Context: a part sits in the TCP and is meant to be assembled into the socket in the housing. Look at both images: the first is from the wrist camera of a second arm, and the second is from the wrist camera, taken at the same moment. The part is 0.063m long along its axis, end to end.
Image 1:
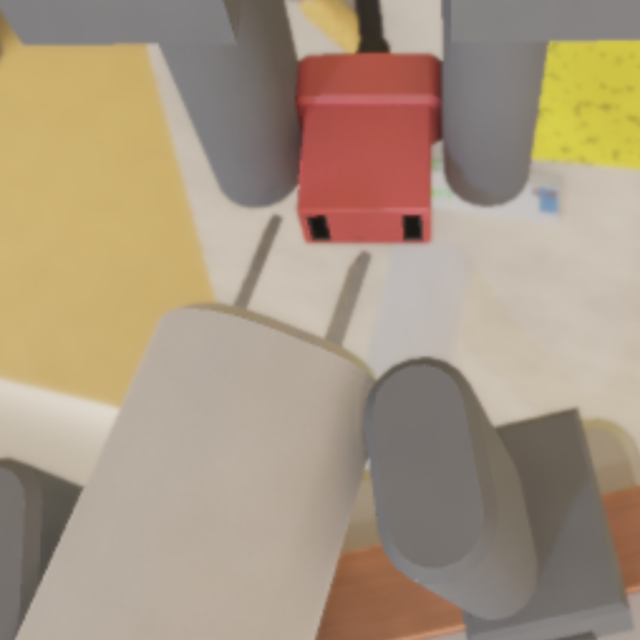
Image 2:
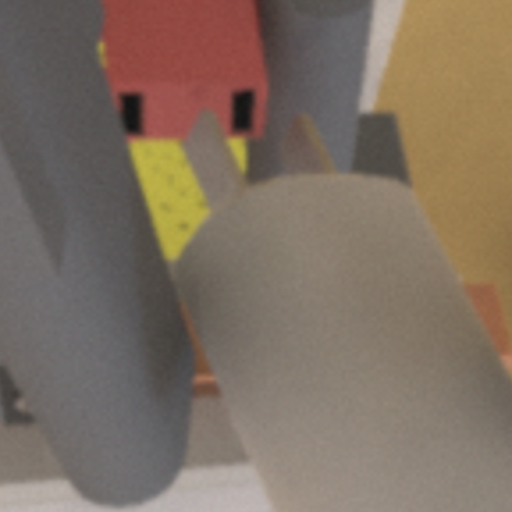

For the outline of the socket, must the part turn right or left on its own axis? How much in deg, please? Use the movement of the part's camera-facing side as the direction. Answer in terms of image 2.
22 degrees left
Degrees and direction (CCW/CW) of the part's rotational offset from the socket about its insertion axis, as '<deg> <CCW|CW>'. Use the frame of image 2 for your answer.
22 CW
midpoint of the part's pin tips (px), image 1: (317, 240)
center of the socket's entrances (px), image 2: (187, 113)
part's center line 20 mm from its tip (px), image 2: (309, 262)
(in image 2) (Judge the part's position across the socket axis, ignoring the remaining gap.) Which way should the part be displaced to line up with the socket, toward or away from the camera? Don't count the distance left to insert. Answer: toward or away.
toward
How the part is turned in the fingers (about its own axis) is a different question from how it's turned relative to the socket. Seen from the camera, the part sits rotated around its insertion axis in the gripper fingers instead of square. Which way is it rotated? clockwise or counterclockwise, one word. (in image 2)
clockwise
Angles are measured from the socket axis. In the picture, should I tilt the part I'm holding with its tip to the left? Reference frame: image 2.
No
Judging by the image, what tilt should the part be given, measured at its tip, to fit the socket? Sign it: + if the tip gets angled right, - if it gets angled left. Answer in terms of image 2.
15°
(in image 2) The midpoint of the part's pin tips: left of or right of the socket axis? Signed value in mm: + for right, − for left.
6.3
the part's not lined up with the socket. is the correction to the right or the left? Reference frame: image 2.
to the left
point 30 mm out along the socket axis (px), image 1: (356, 455)
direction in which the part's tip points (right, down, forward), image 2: [-0.42, -0.82, 0.40]
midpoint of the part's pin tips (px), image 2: (244, 127)
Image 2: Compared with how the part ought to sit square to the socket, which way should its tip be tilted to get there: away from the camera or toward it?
Away from the camera
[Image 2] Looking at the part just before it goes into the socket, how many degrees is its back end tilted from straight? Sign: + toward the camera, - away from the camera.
-3°
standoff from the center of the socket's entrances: 2.0 mm
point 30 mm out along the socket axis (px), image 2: (211, 331)
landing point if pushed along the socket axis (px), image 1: (318, 227)
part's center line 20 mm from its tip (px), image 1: (265, 381)
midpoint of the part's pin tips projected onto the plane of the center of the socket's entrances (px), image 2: (242, 114)
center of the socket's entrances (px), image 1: (365, 228)
